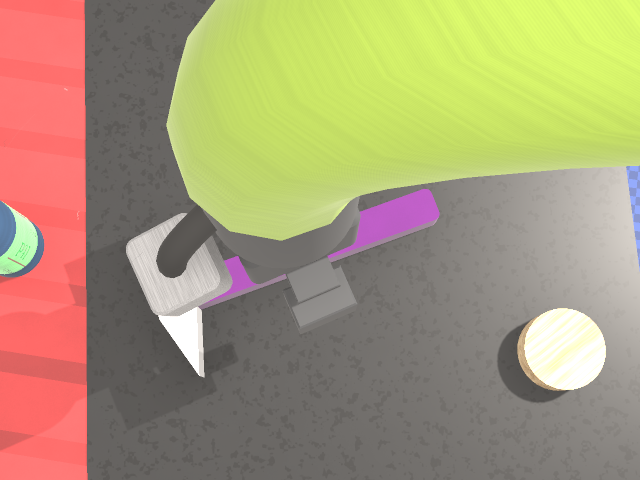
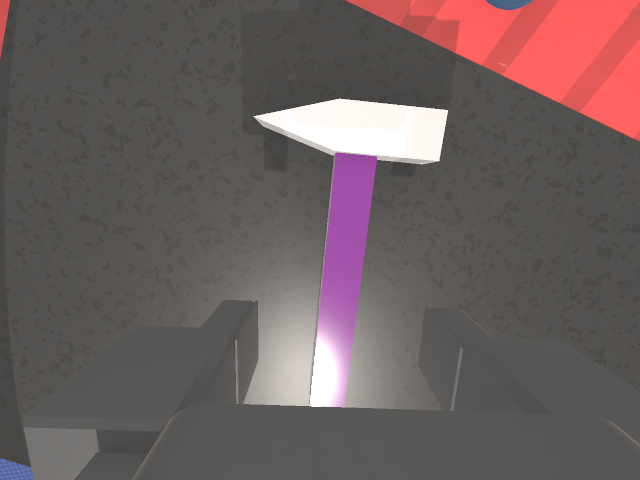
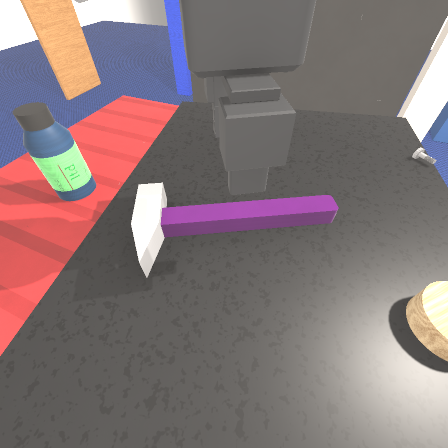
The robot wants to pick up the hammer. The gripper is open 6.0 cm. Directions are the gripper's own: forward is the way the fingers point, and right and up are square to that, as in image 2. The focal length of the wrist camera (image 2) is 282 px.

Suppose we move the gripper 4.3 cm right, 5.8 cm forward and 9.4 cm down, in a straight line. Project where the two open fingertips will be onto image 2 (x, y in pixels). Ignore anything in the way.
[345, 422] and [439, 425]

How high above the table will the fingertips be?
2.7 cm

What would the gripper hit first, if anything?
Nothing

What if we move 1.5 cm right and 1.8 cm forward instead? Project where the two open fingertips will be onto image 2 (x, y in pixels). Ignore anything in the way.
[301, 310] and [441, 315]

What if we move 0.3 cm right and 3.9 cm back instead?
[236, 419] and [495, 427]

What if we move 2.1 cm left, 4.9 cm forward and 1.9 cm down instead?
[237, 315] and [347, 319]

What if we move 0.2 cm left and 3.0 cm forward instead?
[268, 297] and [394, 302]
